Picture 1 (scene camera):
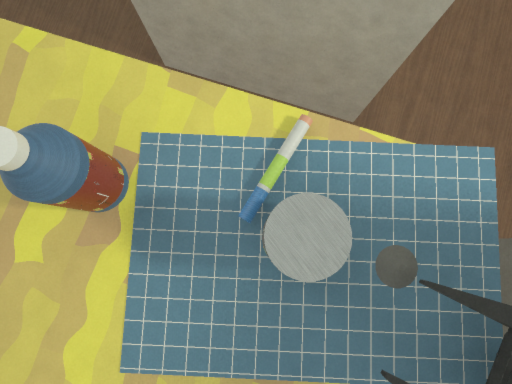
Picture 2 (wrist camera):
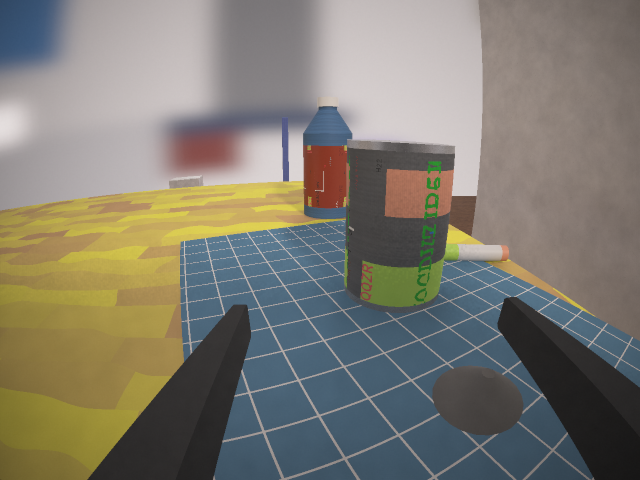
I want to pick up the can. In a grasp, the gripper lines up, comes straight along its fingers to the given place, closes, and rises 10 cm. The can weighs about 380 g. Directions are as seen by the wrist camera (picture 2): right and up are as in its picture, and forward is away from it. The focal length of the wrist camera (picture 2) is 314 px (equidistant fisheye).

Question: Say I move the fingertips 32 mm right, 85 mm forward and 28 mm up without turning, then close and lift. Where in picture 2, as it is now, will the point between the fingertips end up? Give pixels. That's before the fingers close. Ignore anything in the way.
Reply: (408, 237)

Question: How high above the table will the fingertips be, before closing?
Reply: 53 mm

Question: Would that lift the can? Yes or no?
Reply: No

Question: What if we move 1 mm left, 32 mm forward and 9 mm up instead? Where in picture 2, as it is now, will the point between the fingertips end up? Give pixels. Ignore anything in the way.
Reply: (368, 280)

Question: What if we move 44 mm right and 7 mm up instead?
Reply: (498, 293)

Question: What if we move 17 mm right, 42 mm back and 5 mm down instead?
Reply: (489, 379)

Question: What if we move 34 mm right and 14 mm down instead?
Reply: (470, 351)
